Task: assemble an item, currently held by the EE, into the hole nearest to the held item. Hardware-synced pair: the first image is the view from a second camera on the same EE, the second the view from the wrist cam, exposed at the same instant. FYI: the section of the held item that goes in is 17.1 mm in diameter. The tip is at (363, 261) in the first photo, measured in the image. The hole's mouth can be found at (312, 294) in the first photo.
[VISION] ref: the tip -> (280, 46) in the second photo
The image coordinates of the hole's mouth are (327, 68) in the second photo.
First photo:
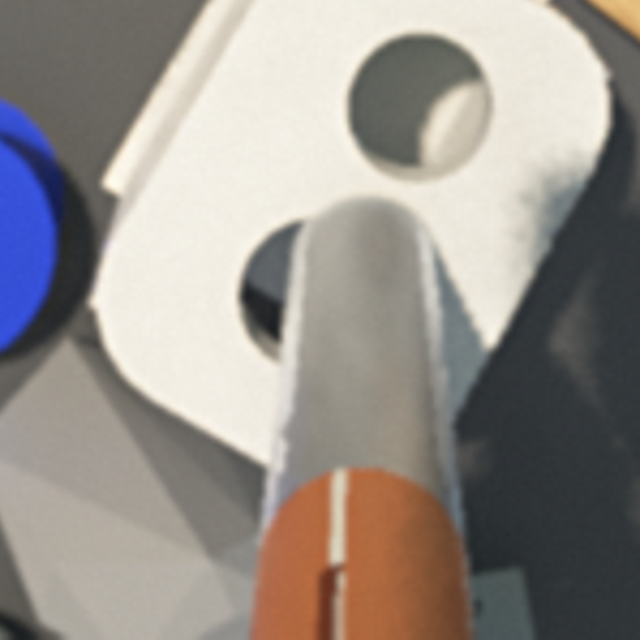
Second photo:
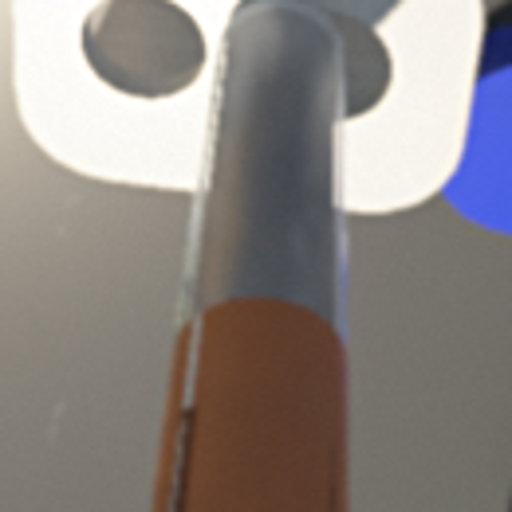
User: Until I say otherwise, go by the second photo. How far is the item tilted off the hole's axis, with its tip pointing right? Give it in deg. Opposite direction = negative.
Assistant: -5.2
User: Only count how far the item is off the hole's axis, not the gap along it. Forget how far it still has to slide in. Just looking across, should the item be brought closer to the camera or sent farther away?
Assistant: farther away
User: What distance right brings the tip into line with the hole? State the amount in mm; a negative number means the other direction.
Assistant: 6.9
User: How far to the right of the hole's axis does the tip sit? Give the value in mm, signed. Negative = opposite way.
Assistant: -6.9
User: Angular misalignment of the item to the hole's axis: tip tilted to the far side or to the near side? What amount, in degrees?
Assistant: Near side, 1.2 deg
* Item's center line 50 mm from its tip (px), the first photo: (362, 526)
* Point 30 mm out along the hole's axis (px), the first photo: (323, 419)
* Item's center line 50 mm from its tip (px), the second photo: (262, 316)
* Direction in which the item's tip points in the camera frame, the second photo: [0.01, -0.49, 0.87]
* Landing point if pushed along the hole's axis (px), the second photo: (280, 43)
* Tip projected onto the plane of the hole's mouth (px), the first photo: (362, 258)
